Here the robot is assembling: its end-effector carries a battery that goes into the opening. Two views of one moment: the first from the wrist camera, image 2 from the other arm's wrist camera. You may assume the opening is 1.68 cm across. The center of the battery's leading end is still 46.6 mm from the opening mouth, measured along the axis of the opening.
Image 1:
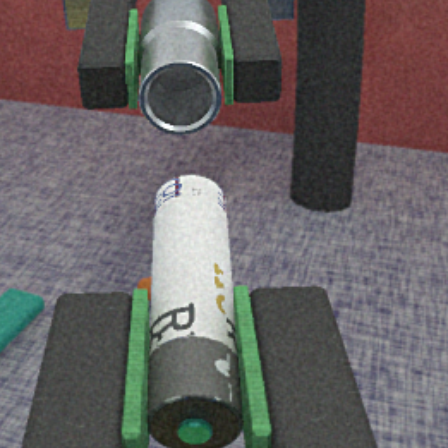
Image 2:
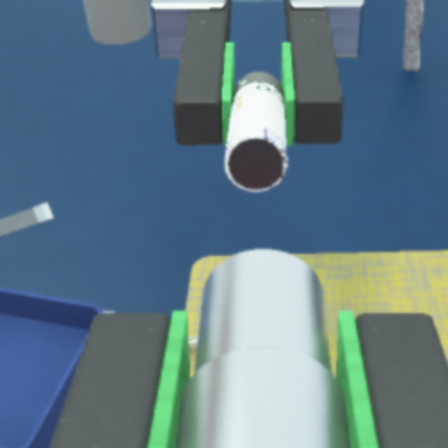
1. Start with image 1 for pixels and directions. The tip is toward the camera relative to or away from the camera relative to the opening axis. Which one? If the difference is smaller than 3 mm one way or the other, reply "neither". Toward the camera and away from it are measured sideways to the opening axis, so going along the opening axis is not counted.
neither
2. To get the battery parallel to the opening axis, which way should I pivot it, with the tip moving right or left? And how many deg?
0°
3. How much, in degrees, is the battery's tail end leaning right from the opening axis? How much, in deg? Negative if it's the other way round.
0
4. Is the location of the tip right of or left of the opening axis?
right
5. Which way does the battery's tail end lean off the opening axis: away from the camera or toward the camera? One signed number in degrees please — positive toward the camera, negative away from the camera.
-7
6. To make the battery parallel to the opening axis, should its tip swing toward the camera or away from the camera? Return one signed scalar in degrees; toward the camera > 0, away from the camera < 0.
-7
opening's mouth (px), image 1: [180, 99]
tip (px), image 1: [190, 201]
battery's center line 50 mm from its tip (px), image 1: [194, 427]
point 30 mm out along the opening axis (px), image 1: [181, 159]
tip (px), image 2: [255, 164]
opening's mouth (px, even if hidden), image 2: [263, 297]
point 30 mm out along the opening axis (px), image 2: [263, 203]
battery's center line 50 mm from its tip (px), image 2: [258, 95]
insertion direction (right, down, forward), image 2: [0.00, 0.48, -0.88]
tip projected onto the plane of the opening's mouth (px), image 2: [253, 298]
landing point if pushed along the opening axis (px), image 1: [186, 99]
